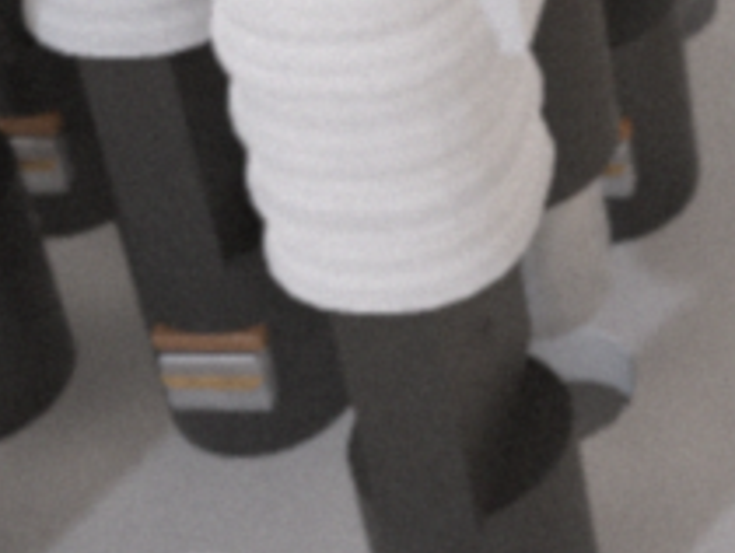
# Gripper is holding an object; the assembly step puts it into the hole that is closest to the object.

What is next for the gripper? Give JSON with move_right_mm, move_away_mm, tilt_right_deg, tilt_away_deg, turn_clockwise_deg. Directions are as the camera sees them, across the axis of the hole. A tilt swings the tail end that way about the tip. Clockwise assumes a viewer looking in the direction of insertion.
{"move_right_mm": 0.1, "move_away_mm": -0.1, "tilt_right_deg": 0, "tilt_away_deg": 0, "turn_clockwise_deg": 0}

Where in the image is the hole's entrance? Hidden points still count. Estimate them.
[561, 385]

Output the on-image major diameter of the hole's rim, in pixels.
150 px

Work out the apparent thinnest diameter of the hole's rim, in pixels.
110 px

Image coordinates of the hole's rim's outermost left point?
[488, 402]

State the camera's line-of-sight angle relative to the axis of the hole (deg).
42°

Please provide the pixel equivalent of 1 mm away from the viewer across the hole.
9.8

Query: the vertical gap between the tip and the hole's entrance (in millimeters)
10.6 mm

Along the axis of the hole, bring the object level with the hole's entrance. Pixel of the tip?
[560, 384]

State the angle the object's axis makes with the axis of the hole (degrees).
0°
